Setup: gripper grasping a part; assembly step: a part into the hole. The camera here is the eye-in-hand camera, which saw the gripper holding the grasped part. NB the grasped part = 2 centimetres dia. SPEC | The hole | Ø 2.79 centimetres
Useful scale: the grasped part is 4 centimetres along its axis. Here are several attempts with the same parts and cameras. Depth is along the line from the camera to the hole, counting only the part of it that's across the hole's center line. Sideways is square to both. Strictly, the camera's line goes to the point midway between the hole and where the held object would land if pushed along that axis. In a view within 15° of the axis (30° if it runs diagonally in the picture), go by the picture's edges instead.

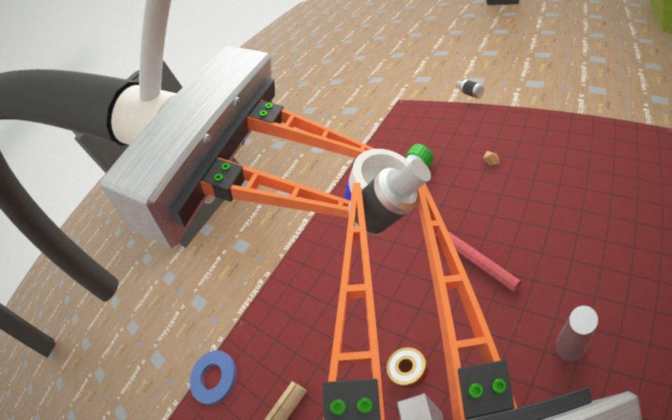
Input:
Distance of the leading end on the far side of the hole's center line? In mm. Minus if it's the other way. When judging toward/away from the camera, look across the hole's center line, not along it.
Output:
-34.2
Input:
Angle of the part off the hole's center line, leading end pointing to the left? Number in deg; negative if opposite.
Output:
18
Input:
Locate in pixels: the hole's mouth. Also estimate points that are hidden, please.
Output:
[386, 173]
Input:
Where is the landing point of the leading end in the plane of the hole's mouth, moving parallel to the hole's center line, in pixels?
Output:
[362, 221]
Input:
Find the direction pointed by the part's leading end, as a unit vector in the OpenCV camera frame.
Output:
[-0.49, 0.48, 0.73]

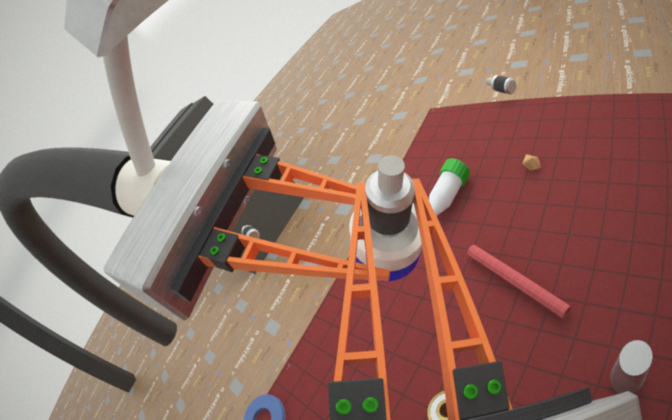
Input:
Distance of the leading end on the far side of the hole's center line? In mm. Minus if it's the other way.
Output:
2.2
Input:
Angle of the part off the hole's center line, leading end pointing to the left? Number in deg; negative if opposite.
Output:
-1
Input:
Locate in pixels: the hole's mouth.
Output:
[388, 225]
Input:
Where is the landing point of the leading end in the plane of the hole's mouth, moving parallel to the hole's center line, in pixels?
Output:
[387, 221]
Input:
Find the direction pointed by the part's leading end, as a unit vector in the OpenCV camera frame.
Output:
[0.09, 0.55, 0.83]

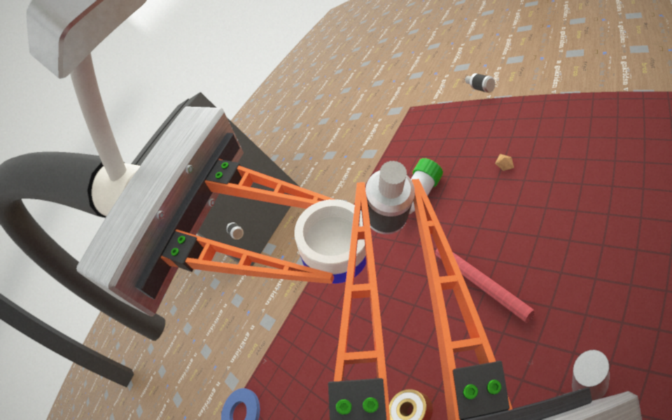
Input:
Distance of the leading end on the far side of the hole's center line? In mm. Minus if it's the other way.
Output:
4.4
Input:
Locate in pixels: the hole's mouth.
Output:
[331, 229]
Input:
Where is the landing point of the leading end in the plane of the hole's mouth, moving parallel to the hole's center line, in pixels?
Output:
[385, 221]
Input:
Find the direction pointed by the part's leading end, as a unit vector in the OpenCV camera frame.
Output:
[0.06, 0.43, 0.90]

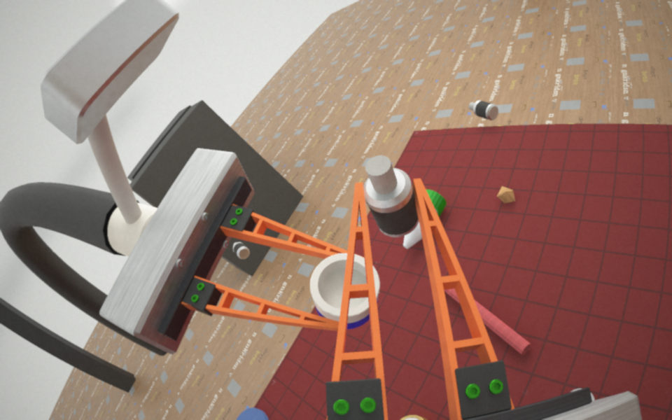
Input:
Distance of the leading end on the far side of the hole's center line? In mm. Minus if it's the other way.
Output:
19.6
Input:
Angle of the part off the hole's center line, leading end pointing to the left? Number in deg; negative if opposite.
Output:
-16
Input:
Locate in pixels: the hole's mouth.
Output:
[344, 283]
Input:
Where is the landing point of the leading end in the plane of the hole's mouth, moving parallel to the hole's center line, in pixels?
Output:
[393, 252]
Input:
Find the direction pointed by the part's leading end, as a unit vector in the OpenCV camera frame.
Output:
[0.34, 0.54, 0.77]

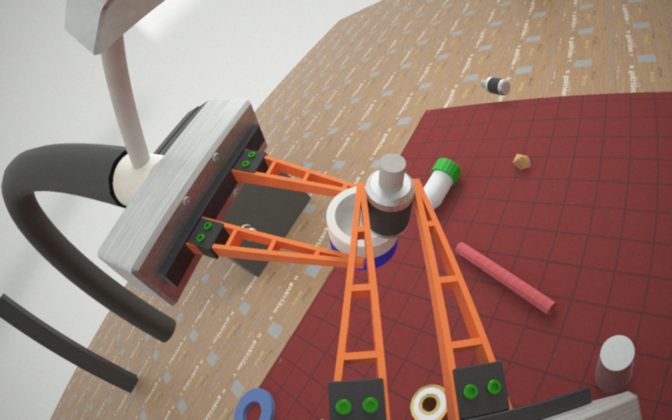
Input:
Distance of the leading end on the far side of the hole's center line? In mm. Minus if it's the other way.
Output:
-5.9
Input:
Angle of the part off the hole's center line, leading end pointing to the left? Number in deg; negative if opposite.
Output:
1
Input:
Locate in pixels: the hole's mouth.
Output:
[363, 214]
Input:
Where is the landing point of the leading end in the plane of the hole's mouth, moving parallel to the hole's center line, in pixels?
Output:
[386, 225]
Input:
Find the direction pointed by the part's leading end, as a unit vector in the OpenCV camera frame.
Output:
[0.06, 0.59, 0.80]

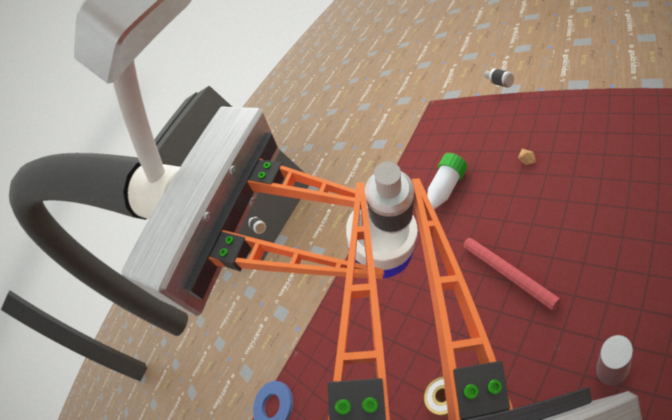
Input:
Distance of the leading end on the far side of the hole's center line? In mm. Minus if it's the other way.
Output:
-0.2
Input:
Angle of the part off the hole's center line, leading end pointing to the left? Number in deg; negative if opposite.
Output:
-4
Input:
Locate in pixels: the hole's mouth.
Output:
[382, 228]
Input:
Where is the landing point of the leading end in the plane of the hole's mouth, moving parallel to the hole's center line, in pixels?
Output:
[390, 229]
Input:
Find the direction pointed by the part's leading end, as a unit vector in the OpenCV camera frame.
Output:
[0.18, 0.41, 0.89]
